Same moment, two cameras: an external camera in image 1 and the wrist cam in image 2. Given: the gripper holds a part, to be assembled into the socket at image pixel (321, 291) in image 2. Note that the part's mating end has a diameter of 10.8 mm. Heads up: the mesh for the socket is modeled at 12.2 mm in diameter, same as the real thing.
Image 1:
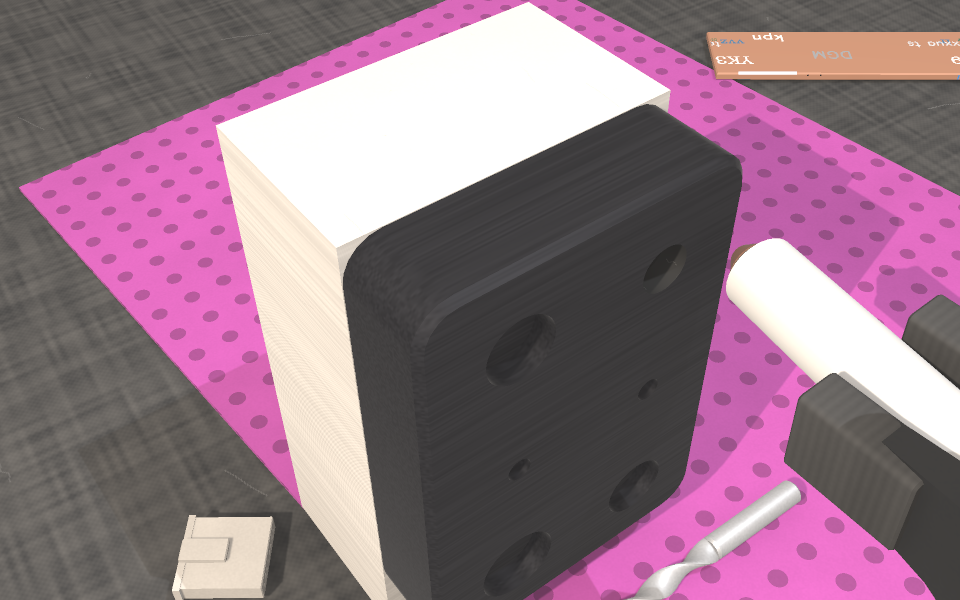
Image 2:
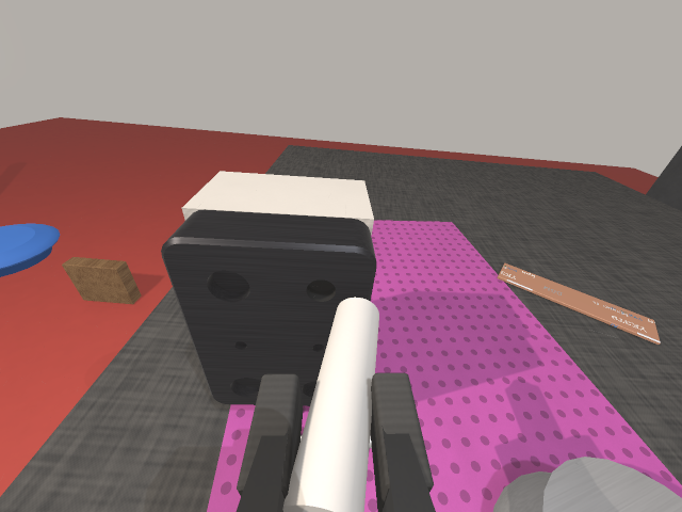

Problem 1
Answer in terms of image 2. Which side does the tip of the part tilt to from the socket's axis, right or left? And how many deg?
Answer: right, 11 degrees

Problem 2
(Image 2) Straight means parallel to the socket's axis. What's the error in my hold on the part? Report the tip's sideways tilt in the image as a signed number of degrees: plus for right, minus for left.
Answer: 11°

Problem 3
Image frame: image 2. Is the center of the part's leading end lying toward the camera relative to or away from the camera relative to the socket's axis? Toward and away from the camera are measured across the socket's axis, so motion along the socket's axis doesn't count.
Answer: away

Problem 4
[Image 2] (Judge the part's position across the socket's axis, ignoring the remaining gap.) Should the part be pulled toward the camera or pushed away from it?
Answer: pulled

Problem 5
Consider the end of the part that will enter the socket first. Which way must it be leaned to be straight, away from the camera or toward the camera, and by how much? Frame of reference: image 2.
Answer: Toward the camera, 4°
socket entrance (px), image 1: [665, 269]
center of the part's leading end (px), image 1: [740, 254]
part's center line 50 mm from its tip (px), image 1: [912, 412]
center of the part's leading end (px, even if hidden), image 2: [359, 303]
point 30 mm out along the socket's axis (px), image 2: [317, 353]
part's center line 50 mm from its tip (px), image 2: [336, 435]
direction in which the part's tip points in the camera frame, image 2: [0.17, -0.50, 0.85]
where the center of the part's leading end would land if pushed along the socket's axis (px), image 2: [358, 292]
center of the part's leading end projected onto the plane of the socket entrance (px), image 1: [718, 239]
